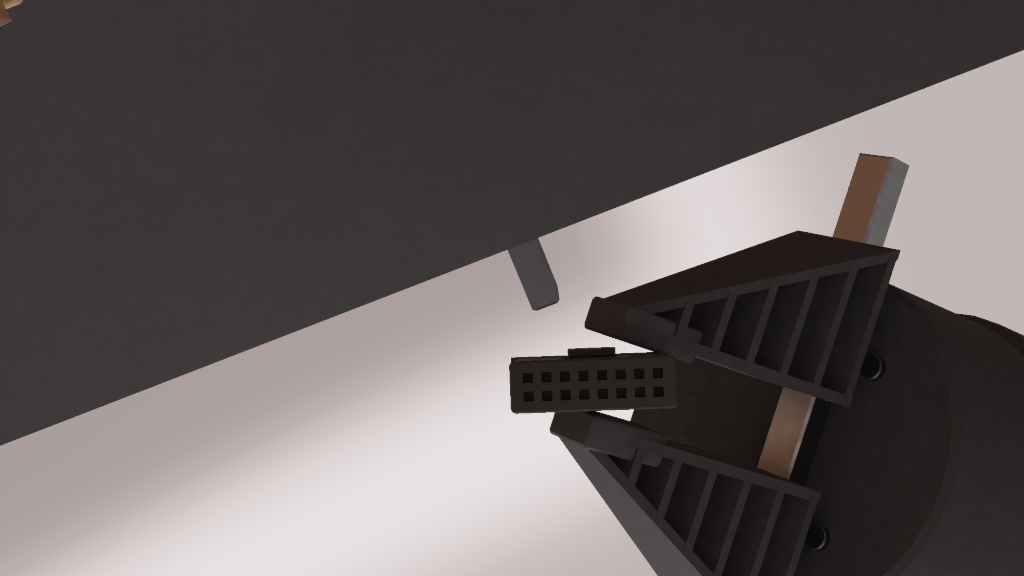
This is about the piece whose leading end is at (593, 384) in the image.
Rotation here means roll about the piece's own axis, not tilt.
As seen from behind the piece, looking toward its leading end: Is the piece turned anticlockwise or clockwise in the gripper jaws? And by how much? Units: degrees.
Clockwise, 21 deg
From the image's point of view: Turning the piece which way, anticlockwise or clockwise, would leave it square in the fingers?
Clockwise
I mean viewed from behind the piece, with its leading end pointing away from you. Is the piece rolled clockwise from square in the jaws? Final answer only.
Yes
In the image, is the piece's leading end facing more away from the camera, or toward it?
Toward
